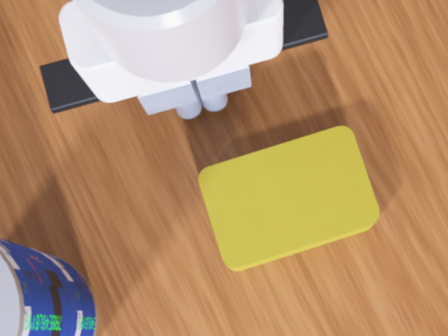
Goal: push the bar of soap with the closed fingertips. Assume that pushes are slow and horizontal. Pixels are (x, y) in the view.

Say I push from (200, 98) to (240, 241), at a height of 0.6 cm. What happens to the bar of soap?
It slides, and turns counterclockwise by about 45° (seen from above).
